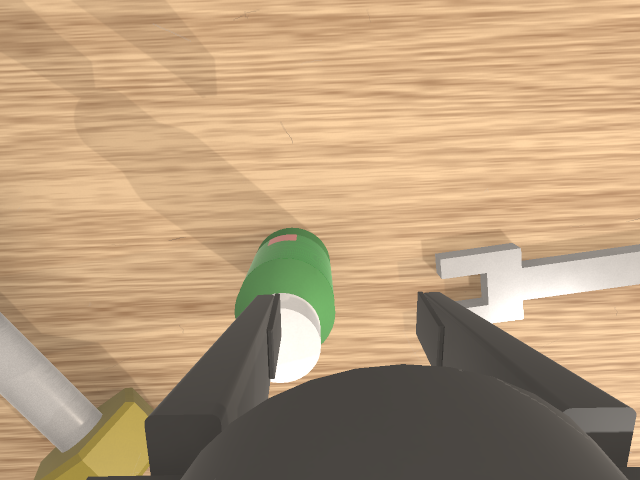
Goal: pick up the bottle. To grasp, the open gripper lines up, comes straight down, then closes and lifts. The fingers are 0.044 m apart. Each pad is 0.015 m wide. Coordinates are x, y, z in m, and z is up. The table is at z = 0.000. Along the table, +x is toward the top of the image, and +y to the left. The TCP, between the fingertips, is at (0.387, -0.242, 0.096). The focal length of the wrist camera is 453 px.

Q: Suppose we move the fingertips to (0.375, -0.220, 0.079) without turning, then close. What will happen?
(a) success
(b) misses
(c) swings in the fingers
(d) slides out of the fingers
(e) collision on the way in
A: a
